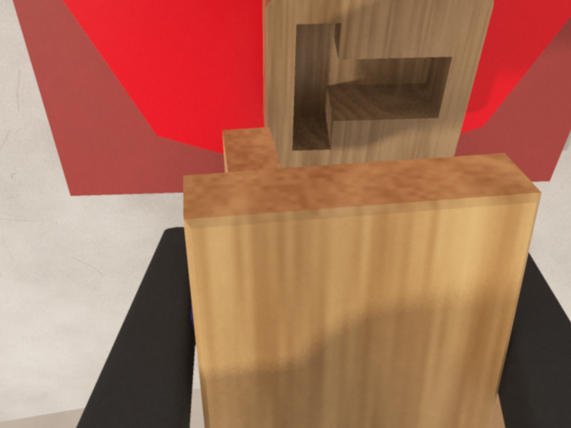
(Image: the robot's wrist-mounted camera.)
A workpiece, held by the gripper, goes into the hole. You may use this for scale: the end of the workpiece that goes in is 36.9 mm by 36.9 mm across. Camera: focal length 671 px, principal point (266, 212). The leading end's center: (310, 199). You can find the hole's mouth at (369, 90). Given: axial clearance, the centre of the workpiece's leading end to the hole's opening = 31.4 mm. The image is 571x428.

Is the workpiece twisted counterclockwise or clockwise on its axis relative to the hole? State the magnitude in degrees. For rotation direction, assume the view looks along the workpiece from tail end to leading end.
0°

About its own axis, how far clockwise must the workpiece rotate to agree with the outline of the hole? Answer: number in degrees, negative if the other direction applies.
0

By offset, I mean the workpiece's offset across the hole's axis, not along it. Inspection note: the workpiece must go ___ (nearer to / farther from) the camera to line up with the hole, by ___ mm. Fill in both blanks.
Nearer to, 2.2 mm

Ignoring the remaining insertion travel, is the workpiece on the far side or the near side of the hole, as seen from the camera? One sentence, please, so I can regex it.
It is on the far side.

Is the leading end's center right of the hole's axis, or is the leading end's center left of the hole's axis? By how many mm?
Left, 18.2 mm

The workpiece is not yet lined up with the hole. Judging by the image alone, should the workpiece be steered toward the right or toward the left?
Toward the right

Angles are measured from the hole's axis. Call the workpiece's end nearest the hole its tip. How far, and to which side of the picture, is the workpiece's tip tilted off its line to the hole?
7° to the left

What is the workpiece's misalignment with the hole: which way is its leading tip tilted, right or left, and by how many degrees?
Left, 7 degrees

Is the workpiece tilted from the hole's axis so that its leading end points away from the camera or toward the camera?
Away

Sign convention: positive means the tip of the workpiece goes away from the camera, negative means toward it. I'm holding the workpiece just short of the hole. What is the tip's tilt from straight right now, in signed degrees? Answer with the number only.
13

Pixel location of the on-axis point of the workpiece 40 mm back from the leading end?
(348, 315)

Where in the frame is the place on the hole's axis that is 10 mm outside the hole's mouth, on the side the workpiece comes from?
(376, 115)

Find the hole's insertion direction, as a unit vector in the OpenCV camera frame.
[-0.04, -0.72, 0.70]

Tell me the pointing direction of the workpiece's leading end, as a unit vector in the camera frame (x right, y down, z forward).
[-0.11, -0.51, 0.85]

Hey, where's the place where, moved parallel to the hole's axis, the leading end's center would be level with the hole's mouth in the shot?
(299, 112)

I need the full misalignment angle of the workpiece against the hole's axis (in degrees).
15°
